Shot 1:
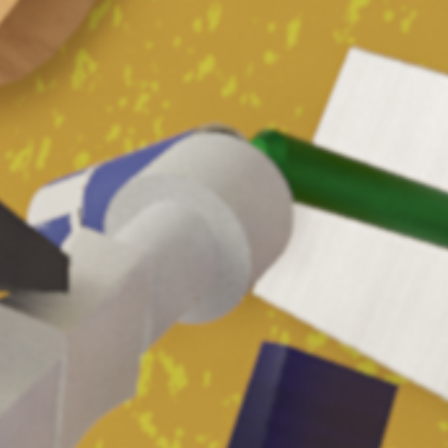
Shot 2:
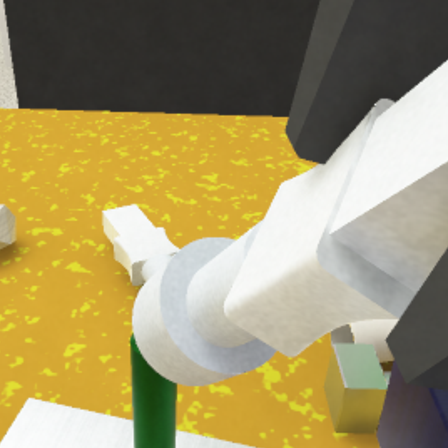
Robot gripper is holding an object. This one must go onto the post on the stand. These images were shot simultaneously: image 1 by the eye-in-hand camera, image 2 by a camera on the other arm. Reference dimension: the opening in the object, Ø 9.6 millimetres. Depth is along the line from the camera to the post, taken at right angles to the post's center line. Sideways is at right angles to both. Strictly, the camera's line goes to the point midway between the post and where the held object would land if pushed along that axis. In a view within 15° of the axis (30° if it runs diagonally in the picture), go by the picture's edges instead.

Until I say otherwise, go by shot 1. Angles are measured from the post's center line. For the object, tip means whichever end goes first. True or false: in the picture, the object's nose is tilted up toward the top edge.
True
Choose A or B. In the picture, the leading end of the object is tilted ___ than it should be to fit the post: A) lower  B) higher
B
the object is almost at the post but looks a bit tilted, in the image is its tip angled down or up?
its tip is angled up.
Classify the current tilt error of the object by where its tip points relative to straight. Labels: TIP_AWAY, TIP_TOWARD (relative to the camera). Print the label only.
TIP_AWAY
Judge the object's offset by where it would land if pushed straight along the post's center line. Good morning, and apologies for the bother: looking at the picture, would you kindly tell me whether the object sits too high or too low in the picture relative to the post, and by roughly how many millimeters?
Too low, by 7.6 mm
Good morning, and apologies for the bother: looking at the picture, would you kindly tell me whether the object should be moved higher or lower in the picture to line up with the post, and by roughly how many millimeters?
Higher, by 7.6 mm
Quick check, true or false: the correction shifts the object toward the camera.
False
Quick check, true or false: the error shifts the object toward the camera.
True
